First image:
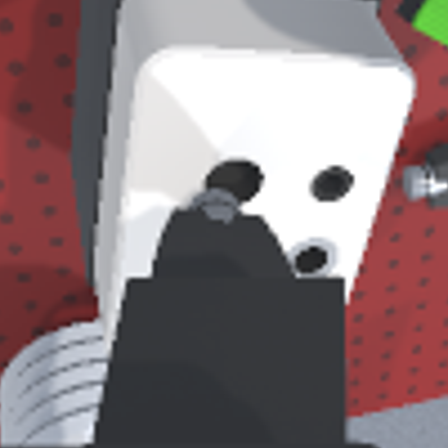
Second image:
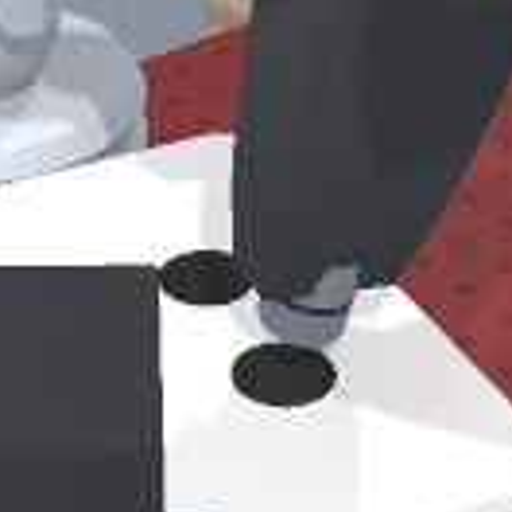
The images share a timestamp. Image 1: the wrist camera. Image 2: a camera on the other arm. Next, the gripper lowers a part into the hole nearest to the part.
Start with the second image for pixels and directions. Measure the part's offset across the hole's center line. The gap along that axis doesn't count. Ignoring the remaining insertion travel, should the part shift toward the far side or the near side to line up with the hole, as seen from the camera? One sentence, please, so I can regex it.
It should shift toward the near side.
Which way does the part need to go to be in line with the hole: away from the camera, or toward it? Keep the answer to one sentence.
It needs to go toward the camera.
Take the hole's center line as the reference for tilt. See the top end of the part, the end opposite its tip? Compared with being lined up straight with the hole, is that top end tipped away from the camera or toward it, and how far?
Toward the camera, 2 degrees.
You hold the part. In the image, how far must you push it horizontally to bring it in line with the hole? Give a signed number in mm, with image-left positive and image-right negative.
+1.2 mm
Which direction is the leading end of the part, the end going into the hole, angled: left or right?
left
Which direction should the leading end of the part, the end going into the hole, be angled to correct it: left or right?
right
